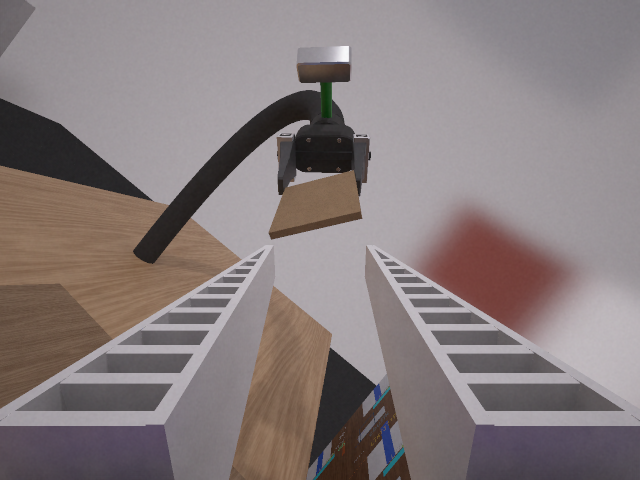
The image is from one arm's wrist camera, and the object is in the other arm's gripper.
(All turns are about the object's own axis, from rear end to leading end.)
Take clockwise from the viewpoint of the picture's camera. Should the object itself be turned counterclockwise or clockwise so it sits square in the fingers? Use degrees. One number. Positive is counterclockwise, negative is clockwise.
-16
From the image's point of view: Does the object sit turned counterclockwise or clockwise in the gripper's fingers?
Counterclockwise
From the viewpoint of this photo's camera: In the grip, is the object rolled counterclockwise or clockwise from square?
Counterclockwise
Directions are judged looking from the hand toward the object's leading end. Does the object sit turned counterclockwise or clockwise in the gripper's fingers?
Clockwise
